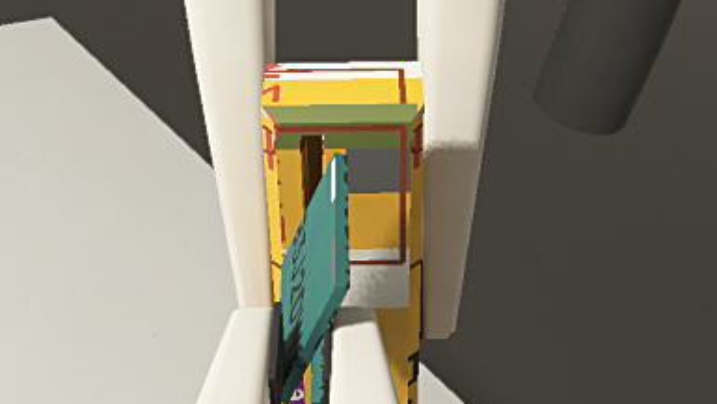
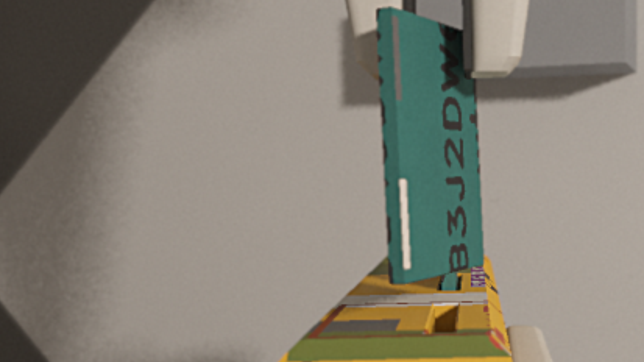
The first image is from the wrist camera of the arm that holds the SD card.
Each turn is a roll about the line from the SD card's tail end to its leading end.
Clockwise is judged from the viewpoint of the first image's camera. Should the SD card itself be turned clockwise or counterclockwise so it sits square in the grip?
Counterclockwise
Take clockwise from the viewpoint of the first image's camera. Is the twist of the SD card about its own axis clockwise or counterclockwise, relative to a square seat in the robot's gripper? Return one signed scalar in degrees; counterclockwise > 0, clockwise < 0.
-23
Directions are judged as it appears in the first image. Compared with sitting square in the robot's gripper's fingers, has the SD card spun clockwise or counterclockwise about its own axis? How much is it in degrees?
Clockwise, 23°
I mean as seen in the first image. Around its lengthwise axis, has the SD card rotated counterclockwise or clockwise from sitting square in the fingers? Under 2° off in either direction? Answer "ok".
Clockwise
